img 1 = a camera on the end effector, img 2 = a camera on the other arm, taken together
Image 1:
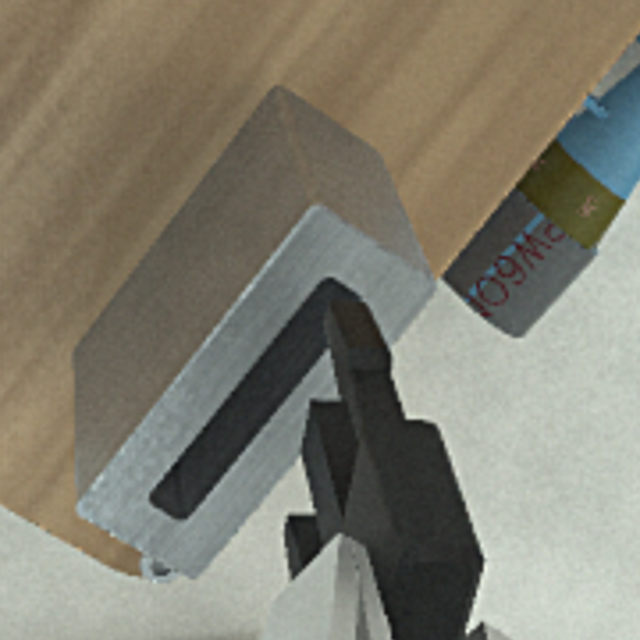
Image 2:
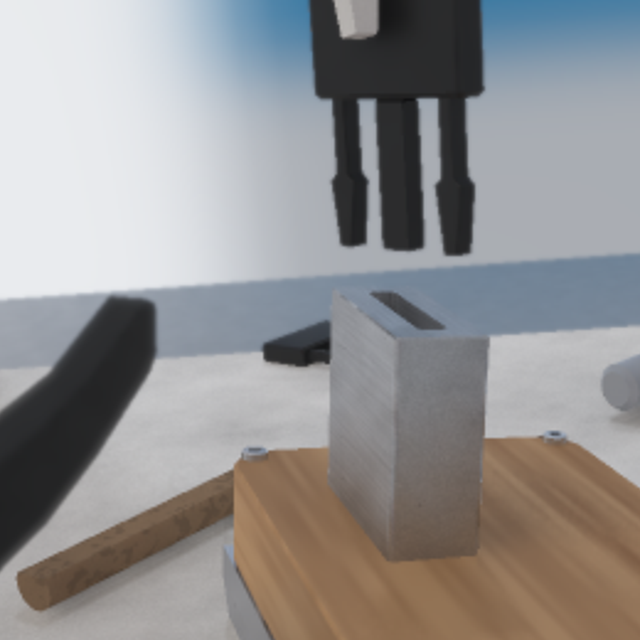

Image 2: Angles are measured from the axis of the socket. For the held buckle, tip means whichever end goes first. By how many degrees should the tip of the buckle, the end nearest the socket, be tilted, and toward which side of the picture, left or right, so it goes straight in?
4.9° to the left
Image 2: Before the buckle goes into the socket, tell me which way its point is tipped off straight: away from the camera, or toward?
Toward
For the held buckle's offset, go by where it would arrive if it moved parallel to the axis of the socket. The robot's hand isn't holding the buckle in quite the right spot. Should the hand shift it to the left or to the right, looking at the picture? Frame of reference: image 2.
It should shift it to the right.
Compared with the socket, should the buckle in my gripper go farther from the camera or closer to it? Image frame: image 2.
It should go farther from the camera.
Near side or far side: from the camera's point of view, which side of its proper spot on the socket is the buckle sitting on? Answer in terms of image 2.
Near side
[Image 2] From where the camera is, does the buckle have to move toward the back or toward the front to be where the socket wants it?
back
